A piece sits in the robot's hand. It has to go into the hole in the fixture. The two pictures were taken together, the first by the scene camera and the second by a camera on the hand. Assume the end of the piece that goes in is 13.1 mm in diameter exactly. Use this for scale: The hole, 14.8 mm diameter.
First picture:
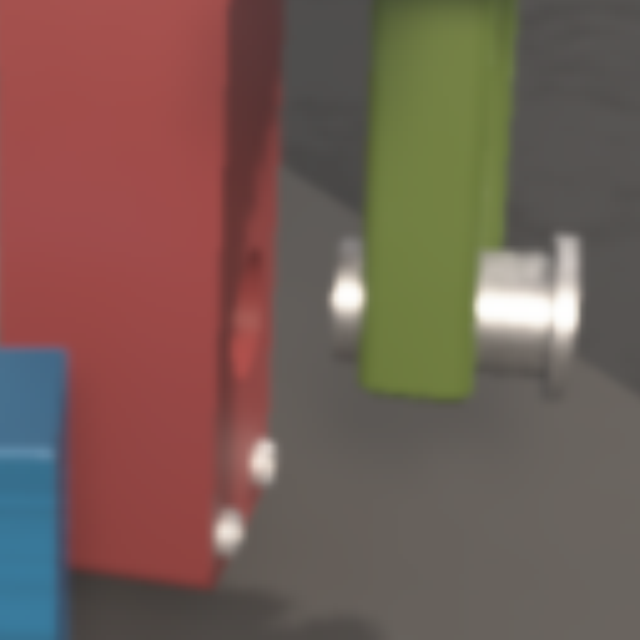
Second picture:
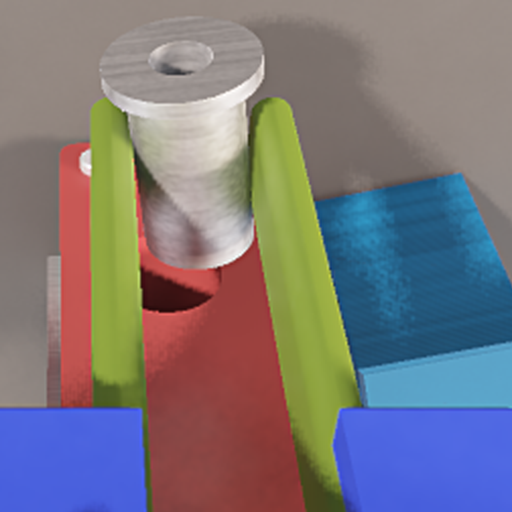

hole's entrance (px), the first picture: (248, 313)
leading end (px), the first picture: (337, 299)
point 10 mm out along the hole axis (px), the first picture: (337, 325)
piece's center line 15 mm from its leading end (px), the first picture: (477, 311)
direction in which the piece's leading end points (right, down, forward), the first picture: [-0.99, -0.08, 0.08]
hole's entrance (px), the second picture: (164, 272)
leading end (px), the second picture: (199, 232)
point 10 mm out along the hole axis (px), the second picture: (167, 212)
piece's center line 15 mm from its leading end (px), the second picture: (188, 131)
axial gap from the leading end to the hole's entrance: 10.5 mm
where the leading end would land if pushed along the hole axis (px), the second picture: (194, 296)
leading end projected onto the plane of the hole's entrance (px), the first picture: (242, 288)

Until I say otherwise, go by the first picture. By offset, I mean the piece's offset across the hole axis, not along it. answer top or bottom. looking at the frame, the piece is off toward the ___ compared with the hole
top

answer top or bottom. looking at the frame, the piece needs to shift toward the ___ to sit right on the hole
bottom

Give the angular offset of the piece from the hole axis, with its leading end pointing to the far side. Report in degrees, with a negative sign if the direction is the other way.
-8

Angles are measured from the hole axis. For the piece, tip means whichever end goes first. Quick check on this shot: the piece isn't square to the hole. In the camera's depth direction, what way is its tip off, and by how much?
Toward the camera, 8°

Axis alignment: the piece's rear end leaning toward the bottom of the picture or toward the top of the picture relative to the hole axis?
up

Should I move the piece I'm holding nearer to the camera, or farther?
I should move it farther.

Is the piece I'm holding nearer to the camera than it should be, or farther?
It's nearer than it should be.

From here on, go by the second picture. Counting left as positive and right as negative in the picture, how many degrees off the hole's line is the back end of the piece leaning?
8°

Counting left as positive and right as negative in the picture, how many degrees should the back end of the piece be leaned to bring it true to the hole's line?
-8°

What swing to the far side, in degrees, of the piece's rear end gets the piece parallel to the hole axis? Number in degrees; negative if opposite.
0
